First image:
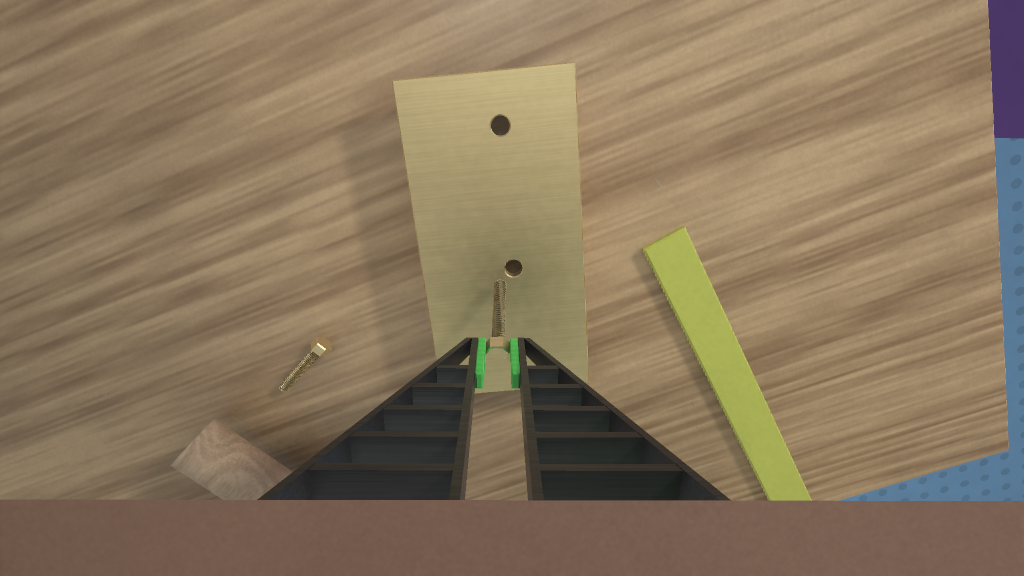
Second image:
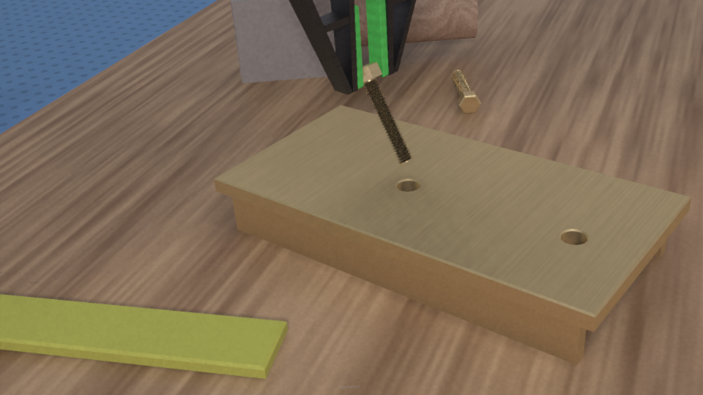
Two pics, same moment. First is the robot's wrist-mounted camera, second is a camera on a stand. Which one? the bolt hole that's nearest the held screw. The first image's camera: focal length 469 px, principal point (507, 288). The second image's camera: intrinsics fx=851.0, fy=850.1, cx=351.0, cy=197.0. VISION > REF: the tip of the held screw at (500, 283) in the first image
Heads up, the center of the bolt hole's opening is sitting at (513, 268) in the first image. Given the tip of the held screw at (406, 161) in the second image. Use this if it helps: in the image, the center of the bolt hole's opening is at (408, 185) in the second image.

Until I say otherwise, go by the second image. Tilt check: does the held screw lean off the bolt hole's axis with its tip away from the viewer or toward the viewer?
Toward
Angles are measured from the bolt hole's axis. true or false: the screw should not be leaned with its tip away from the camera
false
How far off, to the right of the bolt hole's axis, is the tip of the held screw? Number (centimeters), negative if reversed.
0.0
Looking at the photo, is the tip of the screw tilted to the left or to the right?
To the right.
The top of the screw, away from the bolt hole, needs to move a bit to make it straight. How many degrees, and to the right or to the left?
22.6° to the right
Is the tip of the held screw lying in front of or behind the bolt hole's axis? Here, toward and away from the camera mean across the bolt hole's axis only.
Behind
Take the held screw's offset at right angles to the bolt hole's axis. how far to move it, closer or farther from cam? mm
closer, 6 mm
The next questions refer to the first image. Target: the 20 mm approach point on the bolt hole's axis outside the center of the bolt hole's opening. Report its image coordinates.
(515, 288)
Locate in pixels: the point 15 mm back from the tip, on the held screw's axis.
(498, 323)
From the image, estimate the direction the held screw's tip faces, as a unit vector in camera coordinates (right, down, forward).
[0.02, -0.78, 0.63]
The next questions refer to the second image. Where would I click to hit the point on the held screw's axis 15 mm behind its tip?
(380, 106)
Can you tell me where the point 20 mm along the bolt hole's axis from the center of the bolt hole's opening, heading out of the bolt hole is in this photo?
(405, 109)
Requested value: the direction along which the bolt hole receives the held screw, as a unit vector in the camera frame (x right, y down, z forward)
[0.06, 0.86, 0.50]
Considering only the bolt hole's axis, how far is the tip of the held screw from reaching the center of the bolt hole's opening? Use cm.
0.3 cm
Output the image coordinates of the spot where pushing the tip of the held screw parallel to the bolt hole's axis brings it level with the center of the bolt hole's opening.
(407, 173)
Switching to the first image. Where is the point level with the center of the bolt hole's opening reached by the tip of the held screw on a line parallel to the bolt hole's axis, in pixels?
(500, 280)
